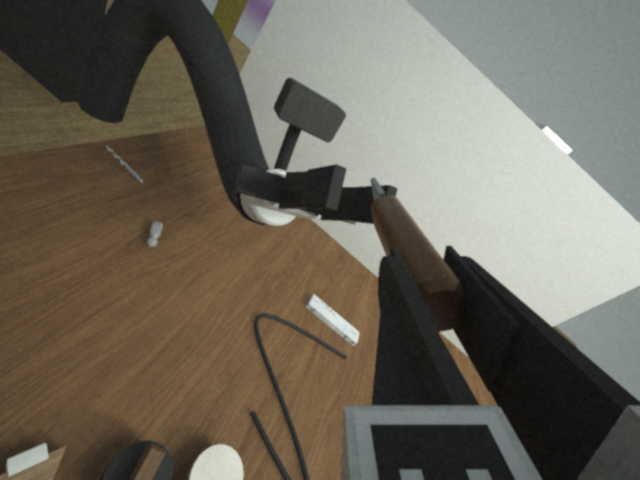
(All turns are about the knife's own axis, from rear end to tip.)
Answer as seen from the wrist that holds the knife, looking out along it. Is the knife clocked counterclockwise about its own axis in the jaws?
yes
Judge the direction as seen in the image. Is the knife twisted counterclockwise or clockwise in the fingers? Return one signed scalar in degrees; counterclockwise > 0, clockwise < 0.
14
